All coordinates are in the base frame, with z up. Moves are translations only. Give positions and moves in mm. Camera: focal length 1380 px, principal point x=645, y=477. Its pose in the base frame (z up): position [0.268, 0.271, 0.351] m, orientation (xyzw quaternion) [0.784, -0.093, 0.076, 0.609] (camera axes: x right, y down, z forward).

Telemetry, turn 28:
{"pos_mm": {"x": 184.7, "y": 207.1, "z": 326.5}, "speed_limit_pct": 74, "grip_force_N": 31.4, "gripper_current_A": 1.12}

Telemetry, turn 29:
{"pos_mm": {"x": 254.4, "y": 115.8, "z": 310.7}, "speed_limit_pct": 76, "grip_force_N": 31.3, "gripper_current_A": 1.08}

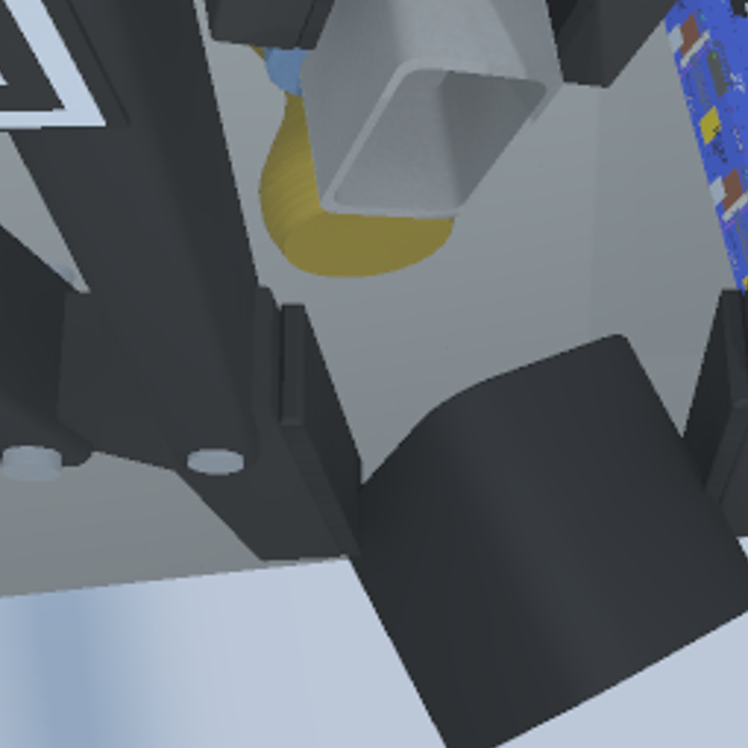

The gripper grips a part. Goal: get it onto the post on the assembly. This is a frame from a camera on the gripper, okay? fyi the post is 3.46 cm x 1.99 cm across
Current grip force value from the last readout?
31.3 N
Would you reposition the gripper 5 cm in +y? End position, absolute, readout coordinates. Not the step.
{"x": 254.4, "y": 165.8, "z": 310.7}
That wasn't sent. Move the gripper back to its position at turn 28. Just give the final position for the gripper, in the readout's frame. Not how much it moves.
{"x": 184.7, "y": 207.1, "z": 326.5}
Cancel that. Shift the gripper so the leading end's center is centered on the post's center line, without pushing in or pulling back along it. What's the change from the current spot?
{"x": 2.1, "y": 0.4, "z": 0.1}
